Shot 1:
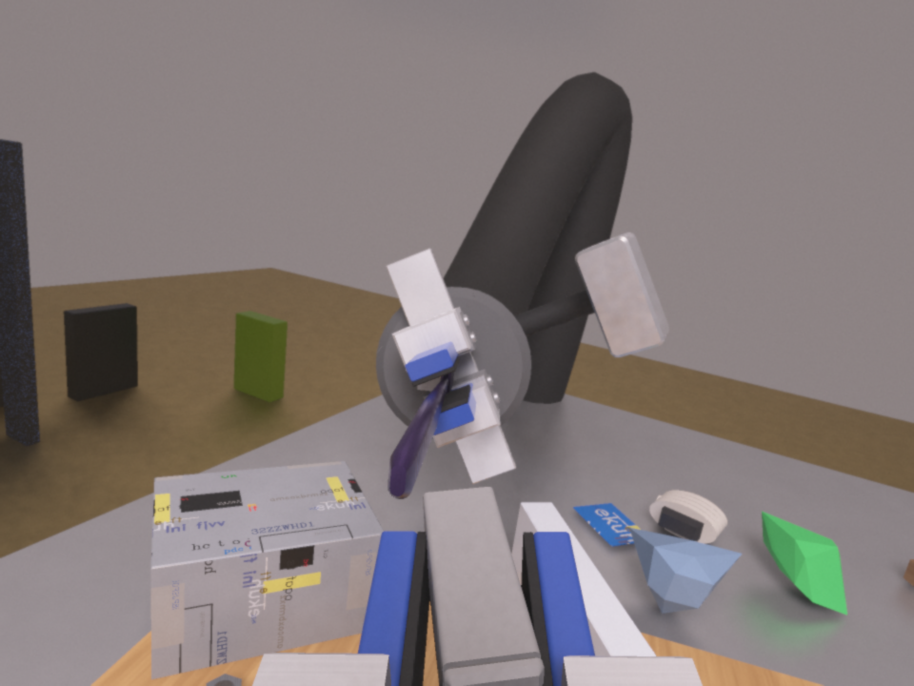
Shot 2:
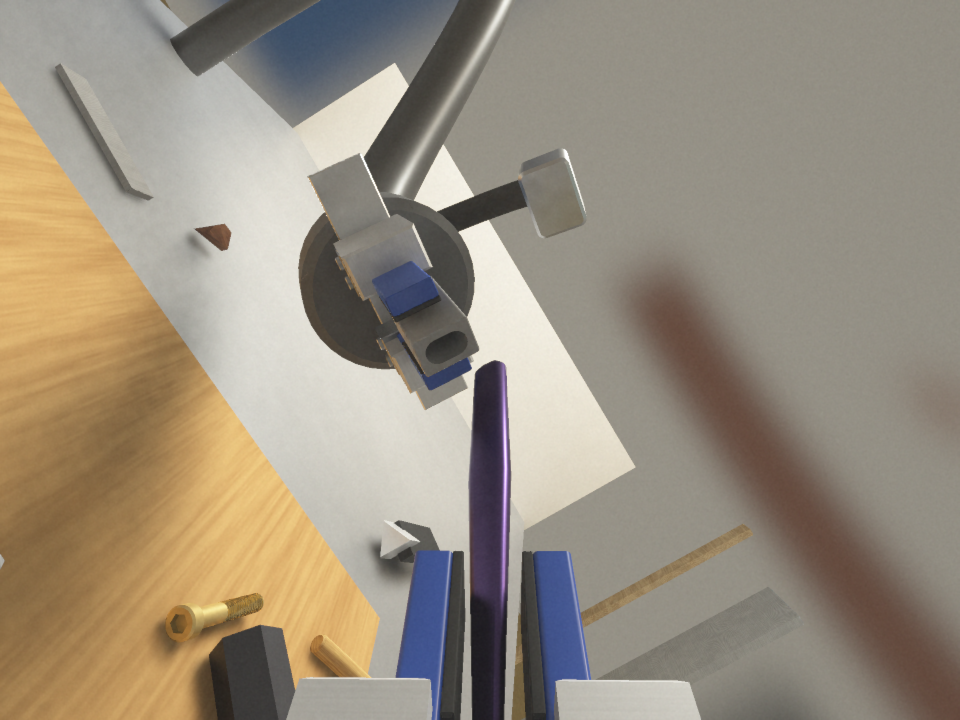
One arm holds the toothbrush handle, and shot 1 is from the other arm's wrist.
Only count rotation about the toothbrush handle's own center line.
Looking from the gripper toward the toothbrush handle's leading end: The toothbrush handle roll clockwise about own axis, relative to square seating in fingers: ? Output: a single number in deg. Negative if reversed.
-26.6

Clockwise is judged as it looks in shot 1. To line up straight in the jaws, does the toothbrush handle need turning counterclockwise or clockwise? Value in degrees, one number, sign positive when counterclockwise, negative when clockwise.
26.6

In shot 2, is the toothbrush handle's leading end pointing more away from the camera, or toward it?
away

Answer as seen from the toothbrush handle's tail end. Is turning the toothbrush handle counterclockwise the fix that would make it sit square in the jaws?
no
